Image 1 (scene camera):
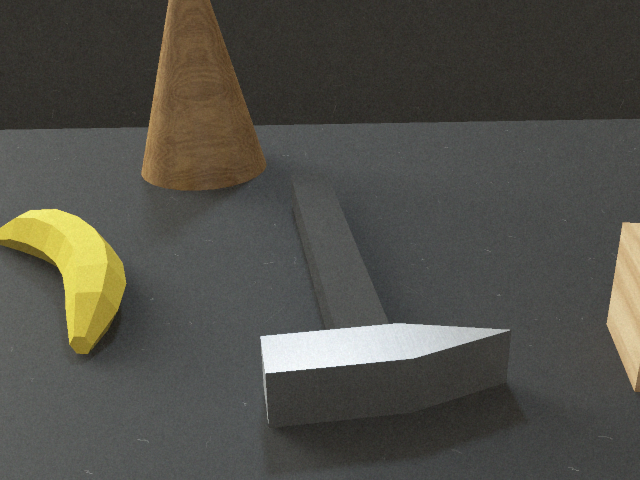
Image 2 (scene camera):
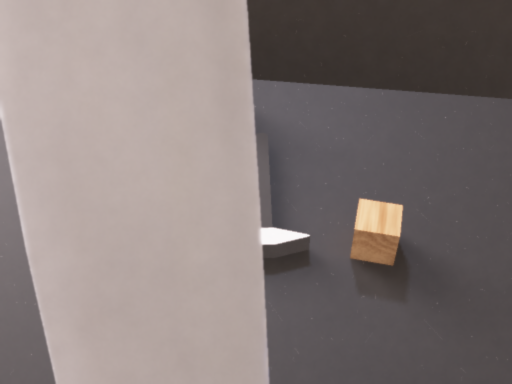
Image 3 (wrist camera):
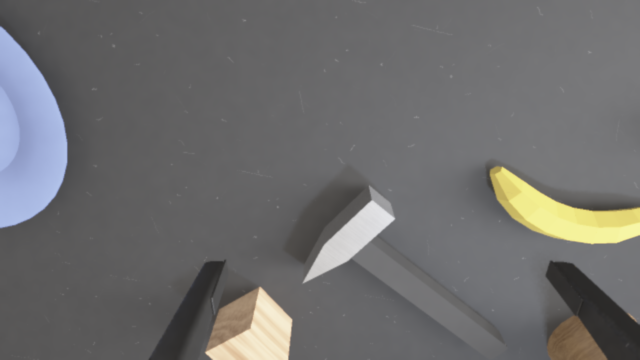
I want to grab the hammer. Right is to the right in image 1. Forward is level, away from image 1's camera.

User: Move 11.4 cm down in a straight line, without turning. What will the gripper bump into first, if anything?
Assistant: Nothing
